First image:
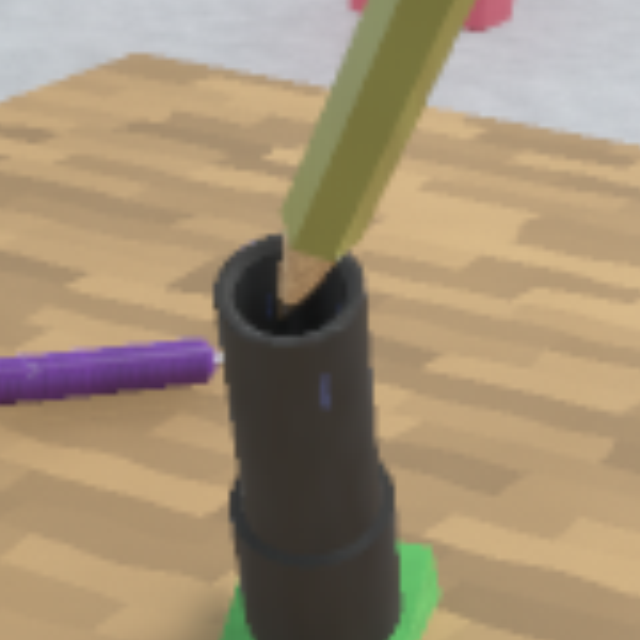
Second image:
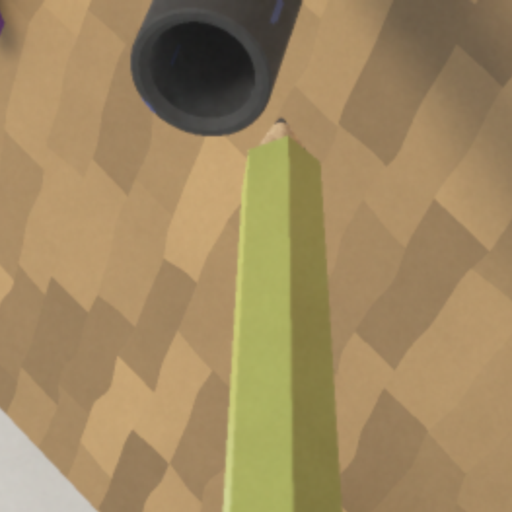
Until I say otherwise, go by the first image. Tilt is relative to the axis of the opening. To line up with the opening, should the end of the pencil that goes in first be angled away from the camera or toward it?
toward
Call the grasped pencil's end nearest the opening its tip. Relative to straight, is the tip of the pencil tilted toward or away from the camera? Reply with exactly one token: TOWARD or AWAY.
AWAY
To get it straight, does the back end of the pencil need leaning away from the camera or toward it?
Away from the camera
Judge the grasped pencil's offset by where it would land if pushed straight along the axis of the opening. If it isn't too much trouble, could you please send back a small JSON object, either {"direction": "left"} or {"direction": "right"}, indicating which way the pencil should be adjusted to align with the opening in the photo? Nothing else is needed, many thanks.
{"direction": "right"}
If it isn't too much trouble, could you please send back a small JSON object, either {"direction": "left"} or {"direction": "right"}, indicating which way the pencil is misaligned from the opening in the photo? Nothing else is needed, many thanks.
{"direction": "left"}
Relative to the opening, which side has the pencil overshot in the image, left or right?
Left
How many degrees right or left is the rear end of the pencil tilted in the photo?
15° right.
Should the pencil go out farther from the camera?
Yes
